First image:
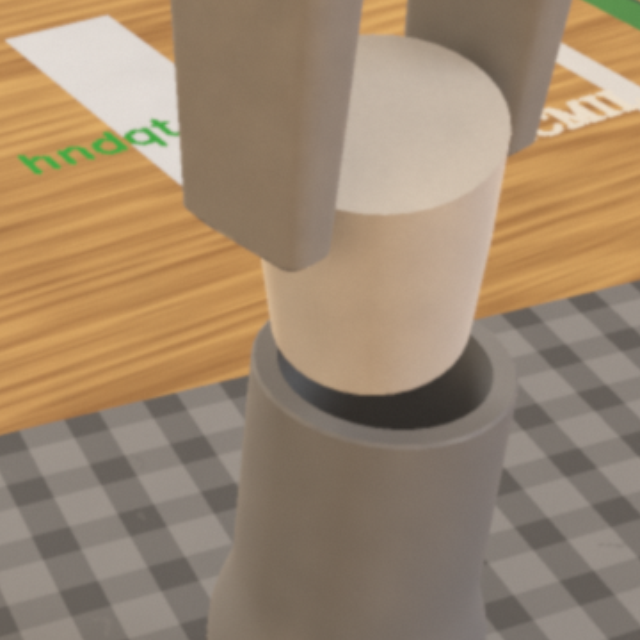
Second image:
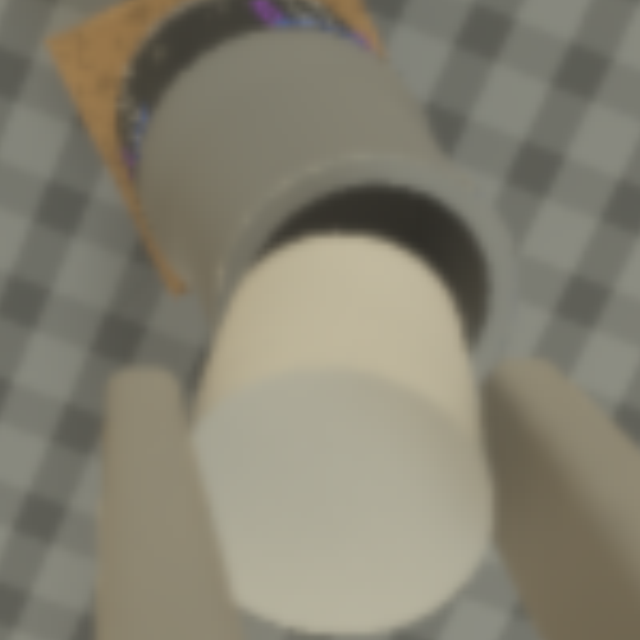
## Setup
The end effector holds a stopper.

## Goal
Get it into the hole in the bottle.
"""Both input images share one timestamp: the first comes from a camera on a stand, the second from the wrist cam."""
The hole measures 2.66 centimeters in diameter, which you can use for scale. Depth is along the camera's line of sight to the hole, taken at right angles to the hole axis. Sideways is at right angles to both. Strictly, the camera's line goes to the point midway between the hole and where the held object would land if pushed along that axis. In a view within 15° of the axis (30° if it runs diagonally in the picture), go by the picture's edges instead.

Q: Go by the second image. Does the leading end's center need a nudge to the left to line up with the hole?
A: no
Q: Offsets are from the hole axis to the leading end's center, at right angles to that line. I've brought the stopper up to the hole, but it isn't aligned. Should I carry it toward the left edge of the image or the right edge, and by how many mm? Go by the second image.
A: The right edge, 4.3 mm
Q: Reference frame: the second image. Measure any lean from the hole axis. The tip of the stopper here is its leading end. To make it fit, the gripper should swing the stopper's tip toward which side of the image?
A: Left
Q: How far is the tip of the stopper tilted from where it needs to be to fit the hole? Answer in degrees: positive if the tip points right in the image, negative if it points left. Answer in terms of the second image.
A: +15°
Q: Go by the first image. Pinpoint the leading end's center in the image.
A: x=370, y=317
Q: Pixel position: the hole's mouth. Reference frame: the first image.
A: x=385, y=362
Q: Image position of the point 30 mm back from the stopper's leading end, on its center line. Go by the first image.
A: x=378, y=127
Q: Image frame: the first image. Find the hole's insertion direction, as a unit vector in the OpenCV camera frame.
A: [-0.10, 0.80, 0.59]
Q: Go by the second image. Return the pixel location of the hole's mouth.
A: x=367, y=301
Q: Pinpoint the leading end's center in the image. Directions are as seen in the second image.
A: x=341, y=339
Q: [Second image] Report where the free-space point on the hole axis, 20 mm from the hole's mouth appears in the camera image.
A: x=415, y=376
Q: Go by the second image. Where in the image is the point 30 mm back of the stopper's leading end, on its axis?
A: x=331, y=499
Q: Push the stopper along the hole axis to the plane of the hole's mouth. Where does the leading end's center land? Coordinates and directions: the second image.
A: x=322, y=307
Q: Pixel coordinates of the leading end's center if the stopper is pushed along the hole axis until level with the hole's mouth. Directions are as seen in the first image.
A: x=362, y=379
